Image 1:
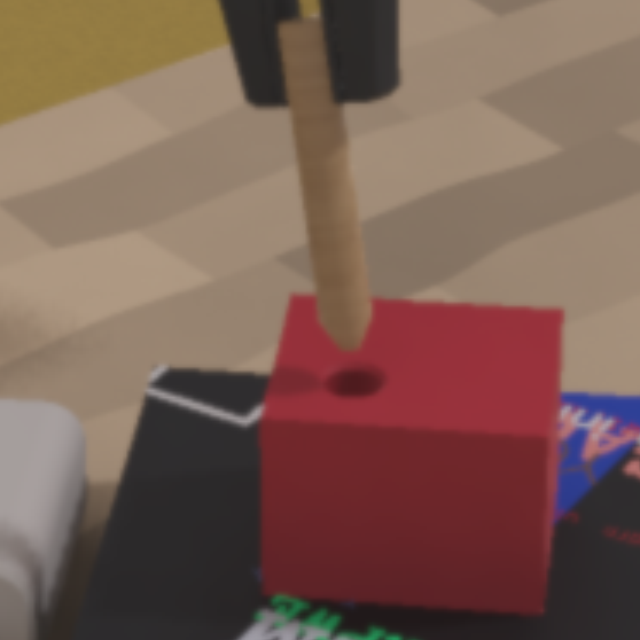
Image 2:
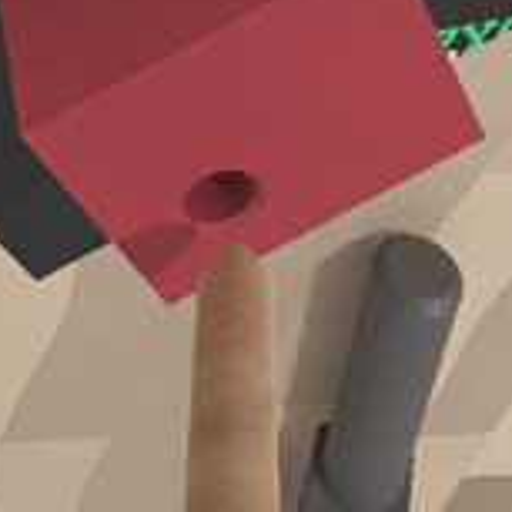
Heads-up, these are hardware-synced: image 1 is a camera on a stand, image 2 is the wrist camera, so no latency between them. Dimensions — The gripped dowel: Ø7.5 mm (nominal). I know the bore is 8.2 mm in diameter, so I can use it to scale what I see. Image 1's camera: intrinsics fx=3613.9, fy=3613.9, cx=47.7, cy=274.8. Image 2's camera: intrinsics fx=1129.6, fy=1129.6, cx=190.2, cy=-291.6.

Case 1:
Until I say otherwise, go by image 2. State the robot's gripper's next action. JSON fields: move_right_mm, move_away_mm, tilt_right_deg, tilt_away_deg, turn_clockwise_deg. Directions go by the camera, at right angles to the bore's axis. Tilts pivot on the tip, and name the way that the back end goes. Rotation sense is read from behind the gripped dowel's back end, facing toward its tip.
{"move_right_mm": 0.2, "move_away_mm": -0.8, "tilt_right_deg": 14, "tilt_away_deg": 17, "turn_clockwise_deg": 0}
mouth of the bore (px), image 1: (352, 379)
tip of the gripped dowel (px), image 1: (350, 349)
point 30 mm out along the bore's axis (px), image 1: (353, 194)
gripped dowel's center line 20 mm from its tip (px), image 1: (330, 209)
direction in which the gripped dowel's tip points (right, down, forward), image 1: [0.15, 0.98, 0.15]
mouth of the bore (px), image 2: (221, 203)
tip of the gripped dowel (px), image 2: (236, 253)
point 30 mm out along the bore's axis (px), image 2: (320, 506)
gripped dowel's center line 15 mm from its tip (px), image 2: (233, 377)
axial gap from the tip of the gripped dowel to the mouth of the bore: 5.5 mm
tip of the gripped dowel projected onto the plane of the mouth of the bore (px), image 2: (221, 208)
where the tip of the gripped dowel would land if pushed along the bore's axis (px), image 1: (349, 382)
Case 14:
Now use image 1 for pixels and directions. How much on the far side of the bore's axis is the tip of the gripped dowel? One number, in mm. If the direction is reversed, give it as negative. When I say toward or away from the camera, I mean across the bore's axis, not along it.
-0.7
